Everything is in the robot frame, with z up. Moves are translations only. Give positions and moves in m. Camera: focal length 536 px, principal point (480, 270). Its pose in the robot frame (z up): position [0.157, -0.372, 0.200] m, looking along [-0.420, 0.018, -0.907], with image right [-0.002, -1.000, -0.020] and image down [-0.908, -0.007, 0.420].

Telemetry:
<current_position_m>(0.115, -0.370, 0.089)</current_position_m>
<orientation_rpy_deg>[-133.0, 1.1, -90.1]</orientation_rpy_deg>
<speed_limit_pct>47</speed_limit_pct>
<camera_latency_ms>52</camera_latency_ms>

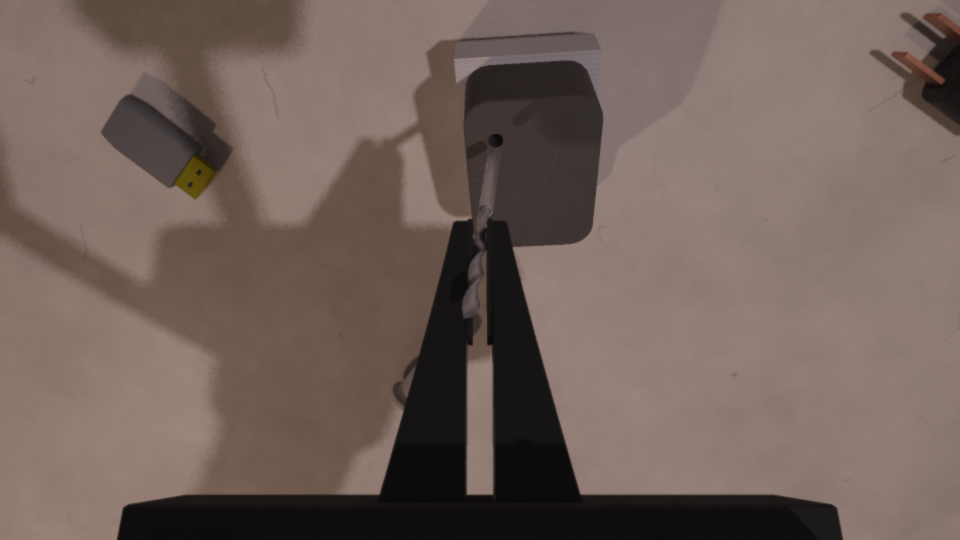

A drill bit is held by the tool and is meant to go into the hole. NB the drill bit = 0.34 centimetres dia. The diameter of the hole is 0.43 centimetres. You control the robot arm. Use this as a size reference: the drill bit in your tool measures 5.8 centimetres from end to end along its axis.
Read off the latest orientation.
[-133.0, 1.1, -90.1]
